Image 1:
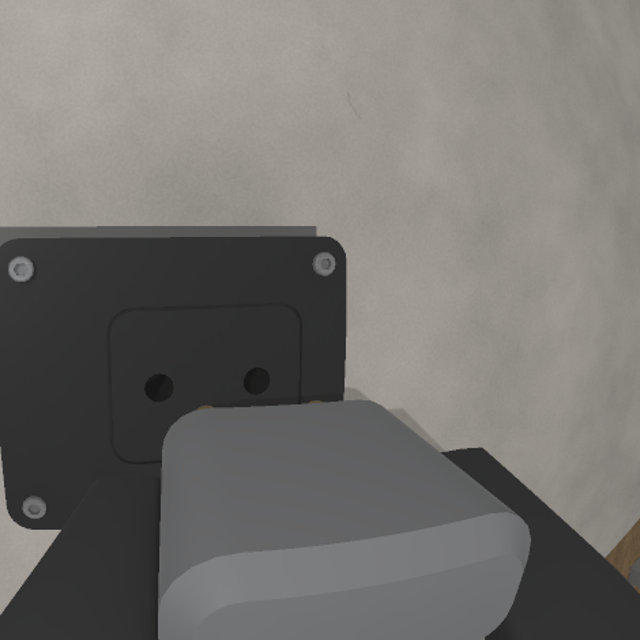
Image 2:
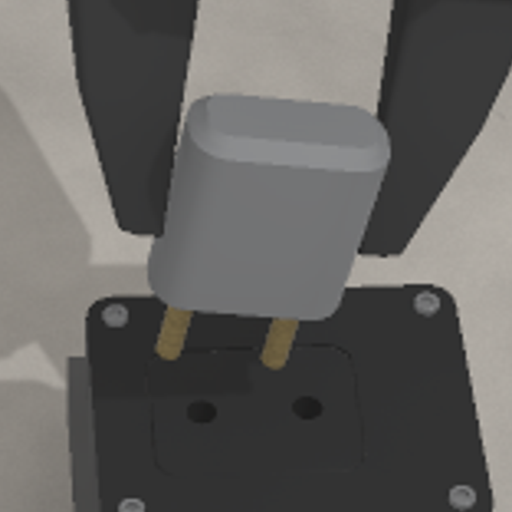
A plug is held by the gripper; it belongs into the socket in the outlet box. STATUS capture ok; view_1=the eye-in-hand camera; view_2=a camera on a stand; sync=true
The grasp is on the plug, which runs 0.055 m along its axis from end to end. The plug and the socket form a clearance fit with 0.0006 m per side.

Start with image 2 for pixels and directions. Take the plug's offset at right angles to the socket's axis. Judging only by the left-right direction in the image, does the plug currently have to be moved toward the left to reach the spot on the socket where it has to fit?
No
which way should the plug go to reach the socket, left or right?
right
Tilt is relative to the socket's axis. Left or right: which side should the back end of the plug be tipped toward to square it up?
Left
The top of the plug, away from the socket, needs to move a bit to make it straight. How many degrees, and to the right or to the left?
9.6° to the left
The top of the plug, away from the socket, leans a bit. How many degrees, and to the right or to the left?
9.6° to the right
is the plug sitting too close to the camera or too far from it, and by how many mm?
too far from the camera, 2 mm
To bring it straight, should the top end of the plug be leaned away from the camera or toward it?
Lean it 3.3 degrees toward the camera.
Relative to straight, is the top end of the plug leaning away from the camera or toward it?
It leans 3.3 degrees away from the camera.
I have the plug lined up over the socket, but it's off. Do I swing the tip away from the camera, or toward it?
Away from the camera.
